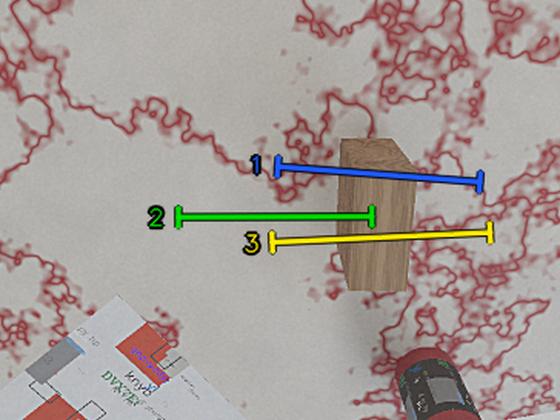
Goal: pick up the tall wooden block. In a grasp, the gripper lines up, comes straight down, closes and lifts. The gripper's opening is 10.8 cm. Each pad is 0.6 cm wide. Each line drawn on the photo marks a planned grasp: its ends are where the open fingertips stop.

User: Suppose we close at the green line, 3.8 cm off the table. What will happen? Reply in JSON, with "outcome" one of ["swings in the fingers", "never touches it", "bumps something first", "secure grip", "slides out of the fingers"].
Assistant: {"outcome": "bumps something first"}
